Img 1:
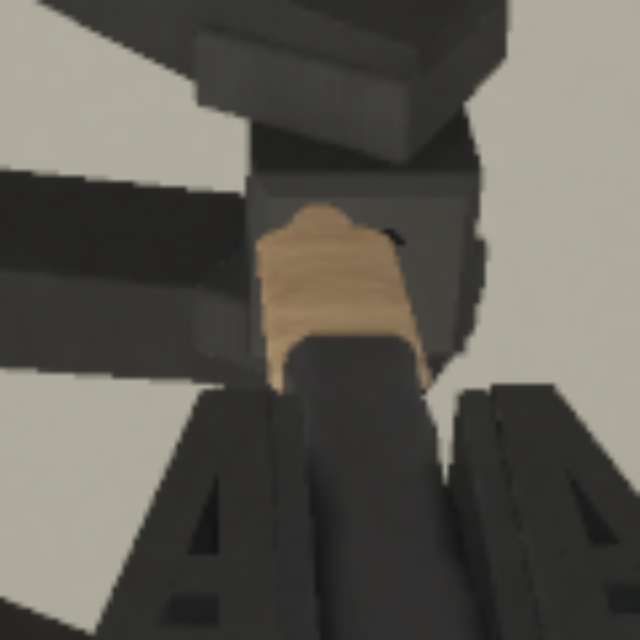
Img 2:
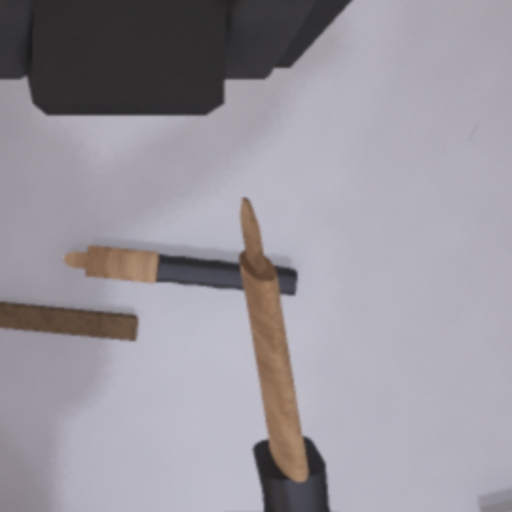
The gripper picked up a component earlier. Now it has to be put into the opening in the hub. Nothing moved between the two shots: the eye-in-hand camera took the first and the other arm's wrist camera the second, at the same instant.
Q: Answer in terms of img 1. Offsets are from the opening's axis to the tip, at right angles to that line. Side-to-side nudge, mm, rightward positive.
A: 4 mm
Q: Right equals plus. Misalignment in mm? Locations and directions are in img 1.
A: -4 mm
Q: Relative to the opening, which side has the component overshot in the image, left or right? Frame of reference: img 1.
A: Left
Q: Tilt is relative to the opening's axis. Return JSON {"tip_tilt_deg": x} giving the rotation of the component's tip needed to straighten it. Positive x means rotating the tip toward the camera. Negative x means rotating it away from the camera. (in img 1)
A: {"tip_tilt_deg": 10}
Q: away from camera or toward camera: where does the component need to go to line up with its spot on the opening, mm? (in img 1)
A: away from camera, 9 mm
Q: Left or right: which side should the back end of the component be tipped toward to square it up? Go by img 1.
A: Left
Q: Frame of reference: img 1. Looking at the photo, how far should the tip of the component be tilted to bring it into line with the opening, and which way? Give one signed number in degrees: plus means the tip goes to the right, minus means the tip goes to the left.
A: 2°
